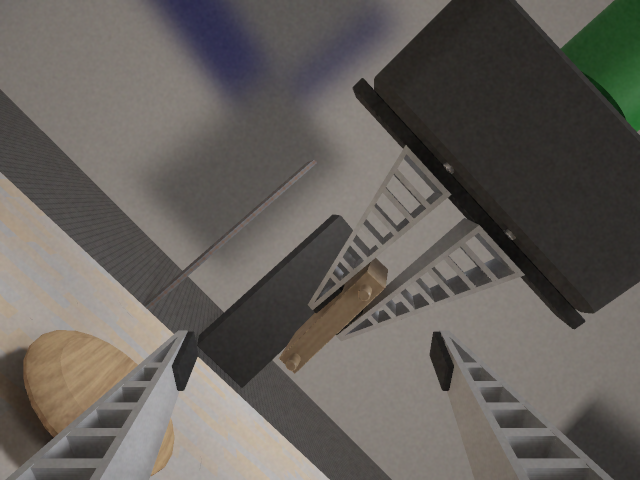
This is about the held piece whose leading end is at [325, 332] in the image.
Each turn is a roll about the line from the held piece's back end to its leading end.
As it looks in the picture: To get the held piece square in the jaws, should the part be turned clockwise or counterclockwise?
Clockwise
